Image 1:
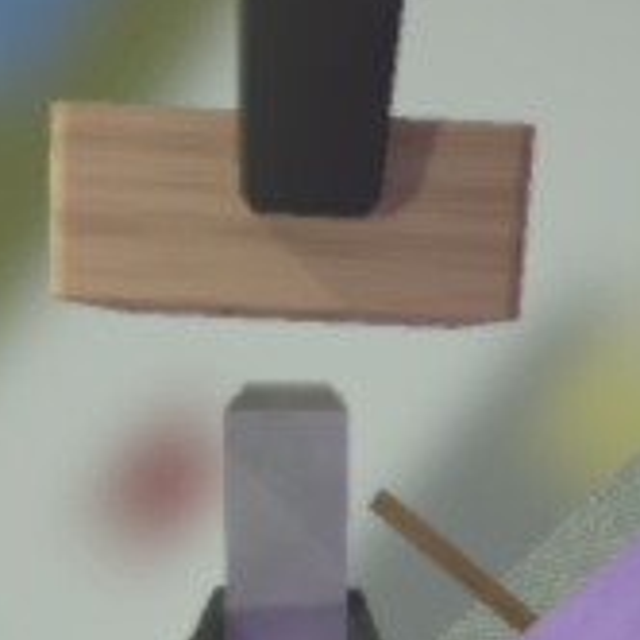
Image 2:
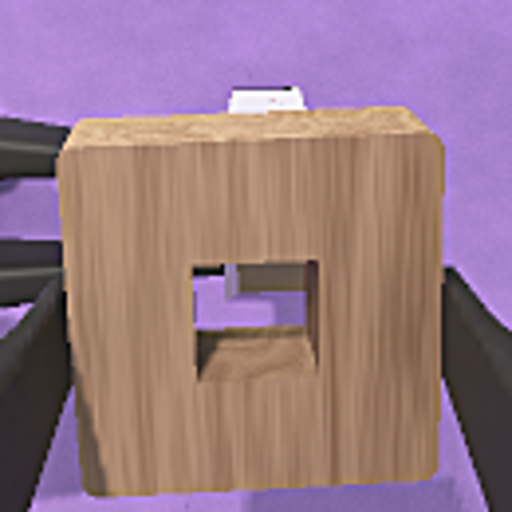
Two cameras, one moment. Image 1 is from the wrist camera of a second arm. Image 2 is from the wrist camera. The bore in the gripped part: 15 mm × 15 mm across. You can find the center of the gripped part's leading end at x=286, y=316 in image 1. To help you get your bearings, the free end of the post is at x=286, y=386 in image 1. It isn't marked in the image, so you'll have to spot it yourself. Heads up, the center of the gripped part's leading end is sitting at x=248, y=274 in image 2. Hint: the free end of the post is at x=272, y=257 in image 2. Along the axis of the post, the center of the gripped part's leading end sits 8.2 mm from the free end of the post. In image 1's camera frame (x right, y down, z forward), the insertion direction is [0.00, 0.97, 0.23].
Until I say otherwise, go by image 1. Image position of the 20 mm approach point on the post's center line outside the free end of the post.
x=286, y=209

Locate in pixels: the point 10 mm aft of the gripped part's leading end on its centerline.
x=291, y=224

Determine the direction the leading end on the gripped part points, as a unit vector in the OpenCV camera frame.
[-0.05, 0.98, 0.17]

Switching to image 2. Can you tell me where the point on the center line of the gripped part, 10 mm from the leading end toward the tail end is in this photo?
x=253, y=301

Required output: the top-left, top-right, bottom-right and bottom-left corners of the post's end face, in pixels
x=235, y=223, x=308, y=221, x=309, y=291, x=238, y=292

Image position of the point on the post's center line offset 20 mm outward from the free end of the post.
x=274, y=300

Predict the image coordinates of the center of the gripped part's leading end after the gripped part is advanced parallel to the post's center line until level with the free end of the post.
x=249, y=258

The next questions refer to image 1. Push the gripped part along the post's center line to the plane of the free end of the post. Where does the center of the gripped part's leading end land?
x=286, y=389

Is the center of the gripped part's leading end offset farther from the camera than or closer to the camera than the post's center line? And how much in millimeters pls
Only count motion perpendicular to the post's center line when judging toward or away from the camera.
3.3 mm closer

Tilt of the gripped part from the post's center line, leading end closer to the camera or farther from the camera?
Closer

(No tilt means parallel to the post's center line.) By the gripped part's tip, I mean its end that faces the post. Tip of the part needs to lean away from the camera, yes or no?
Yes

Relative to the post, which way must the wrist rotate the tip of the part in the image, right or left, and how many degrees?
Right, 3 degrees

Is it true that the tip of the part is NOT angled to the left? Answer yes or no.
no
